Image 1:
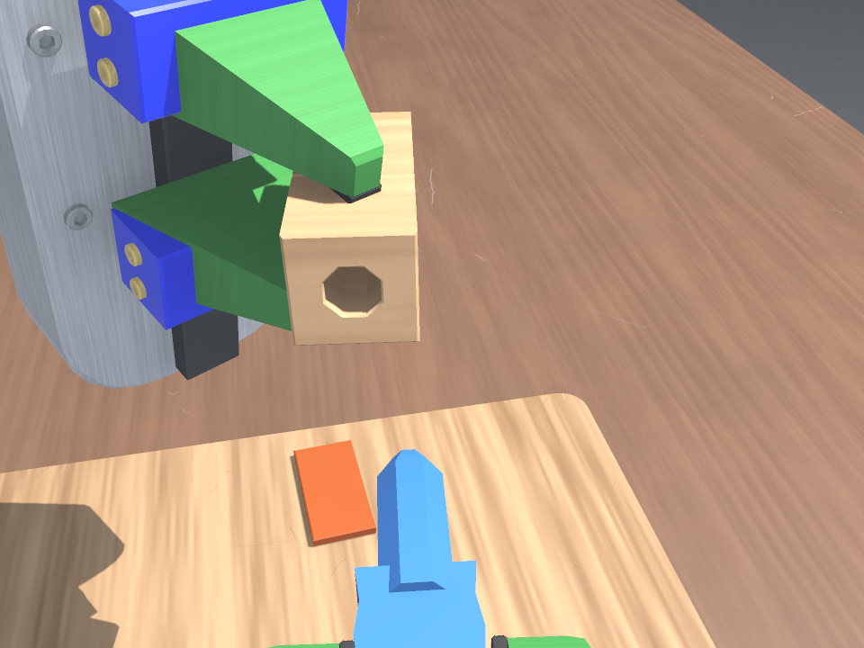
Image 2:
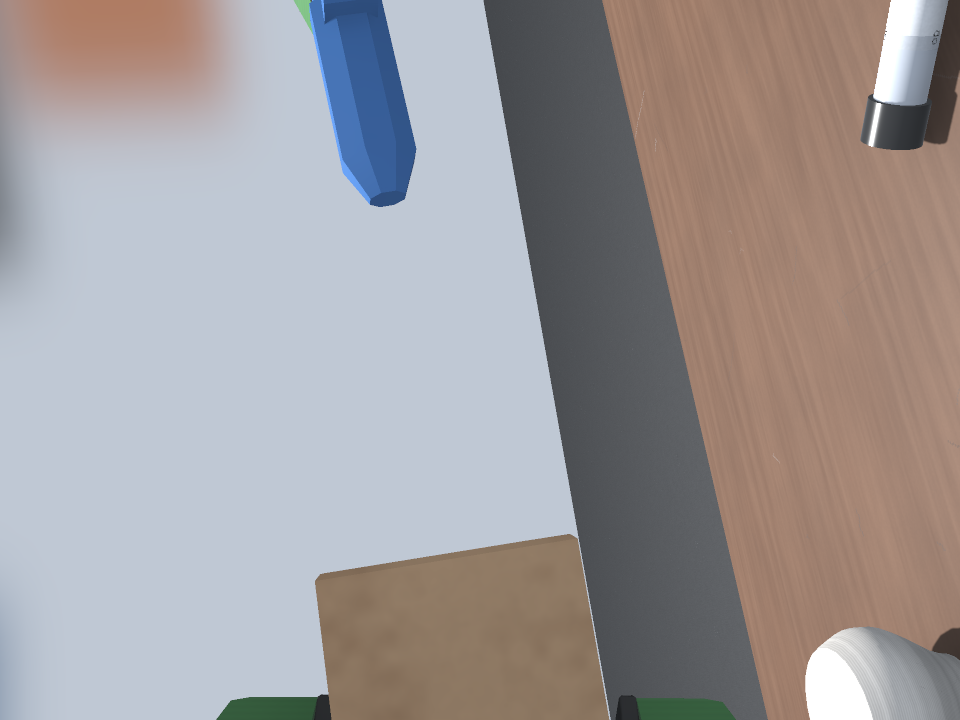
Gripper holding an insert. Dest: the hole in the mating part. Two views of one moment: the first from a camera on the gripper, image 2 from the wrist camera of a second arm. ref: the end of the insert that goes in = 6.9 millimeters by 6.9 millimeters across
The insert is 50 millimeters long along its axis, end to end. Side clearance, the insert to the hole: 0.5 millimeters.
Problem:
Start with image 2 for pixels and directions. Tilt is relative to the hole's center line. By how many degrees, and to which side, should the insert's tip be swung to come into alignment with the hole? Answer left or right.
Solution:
4 degrees, left
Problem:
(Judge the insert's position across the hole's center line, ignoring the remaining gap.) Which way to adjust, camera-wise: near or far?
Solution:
Near.
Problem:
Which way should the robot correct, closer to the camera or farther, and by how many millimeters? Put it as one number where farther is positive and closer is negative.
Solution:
-7.3 mm
